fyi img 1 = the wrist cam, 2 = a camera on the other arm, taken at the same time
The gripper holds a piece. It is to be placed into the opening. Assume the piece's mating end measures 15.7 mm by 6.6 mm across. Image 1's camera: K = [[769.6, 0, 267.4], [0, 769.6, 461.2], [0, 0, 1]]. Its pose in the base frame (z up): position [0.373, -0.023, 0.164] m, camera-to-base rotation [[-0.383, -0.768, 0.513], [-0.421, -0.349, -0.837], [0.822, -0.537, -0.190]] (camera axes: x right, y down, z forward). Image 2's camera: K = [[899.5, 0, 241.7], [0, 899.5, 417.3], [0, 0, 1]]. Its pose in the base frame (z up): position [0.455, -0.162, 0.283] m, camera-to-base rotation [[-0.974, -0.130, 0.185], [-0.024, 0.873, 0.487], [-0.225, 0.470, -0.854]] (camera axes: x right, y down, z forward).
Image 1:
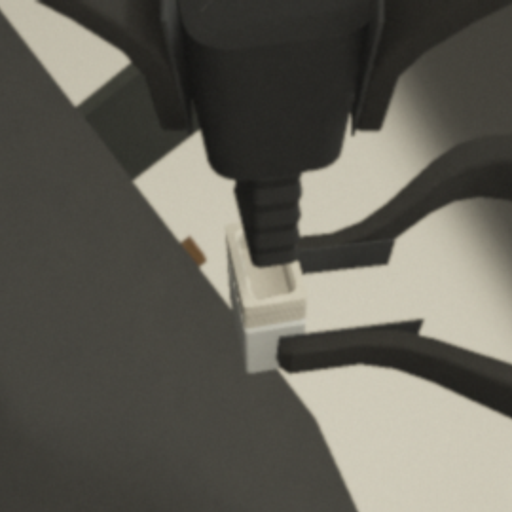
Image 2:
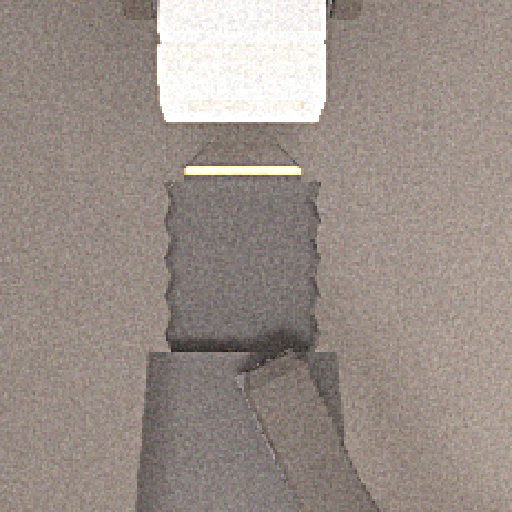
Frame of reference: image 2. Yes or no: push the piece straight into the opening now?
Yes. It's lined up and straight, so slide it straight in.
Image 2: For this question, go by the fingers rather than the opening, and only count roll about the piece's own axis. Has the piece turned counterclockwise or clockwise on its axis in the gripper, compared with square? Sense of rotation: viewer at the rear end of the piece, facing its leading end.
Counterclockwise
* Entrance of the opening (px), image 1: (265, 260)
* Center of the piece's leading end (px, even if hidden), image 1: (265, 243)
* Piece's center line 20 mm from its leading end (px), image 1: (265, 162)
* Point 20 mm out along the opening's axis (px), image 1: (265, 184)
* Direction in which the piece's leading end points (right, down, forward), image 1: [0.00, 0.45, 0.89]
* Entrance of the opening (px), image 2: (242, 109)
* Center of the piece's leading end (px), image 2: (242, 145)
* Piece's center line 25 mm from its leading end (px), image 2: (242, 325)
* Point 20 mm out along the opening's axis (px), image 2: (242, 254)
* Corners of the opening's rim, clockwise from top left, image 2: (177, 101), (306, 101), (302, 117), (181, 117)
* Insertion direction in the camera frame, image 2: [0.00, -1.00, -0.07]
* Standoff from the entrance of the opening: 4.9 mm
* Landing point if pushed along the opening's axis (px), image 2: (242, 109)
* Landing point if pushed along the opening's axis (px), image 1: (265, 260)
